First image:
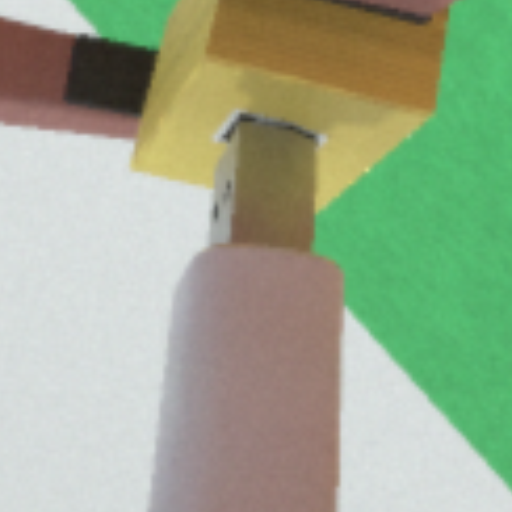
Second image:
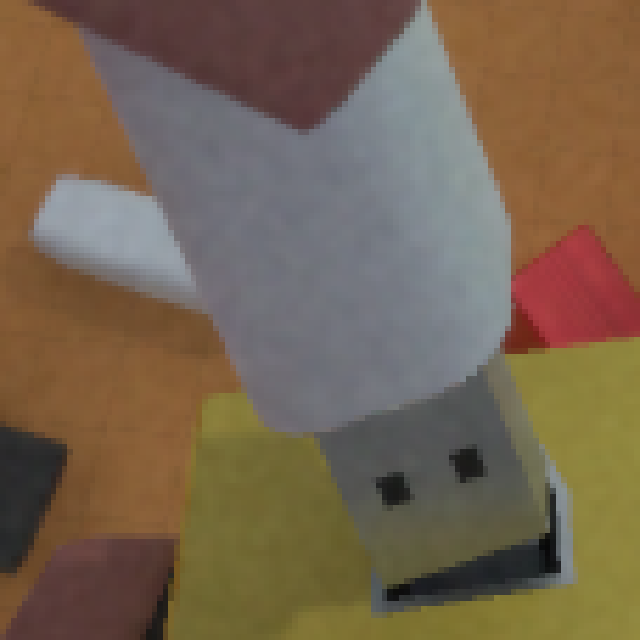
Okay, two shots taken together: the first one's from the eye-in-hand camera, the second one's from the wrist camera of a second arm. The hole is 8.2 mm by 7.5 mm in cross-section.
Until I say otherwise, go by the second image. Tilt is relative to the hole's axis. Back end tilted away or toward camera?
away
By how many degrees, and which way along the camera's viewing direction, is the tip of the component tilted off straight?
5° toward the camera
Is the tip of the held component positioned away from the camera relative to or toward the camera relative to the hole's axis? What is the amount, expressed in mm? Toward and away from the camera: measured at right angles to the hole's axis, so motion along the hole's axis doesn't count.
0.0 mm
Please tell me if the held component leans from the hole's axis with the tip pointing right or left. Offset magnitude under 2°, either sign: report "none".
right
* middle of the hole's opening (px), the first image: (270, 136)
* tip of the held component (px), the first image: (268, 149)
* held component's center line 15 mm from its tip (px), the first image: (256, 315)
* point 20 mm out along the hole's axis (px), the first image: (220, 376)
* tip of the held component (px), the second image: (468, 502)
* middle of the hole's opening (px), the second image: (472, 519)
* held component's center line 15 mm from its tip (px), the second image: (369, 267)
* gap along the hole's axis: 1.2 mm
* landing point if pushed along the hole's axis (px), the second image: (470, 519)
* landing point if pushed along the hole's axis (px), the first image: (271, 135)
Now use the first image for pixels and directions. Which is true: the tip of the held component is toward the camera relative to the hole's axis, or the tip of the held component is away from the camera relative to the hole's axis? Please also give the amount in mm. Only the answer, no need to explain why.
toward, 0.1 mm
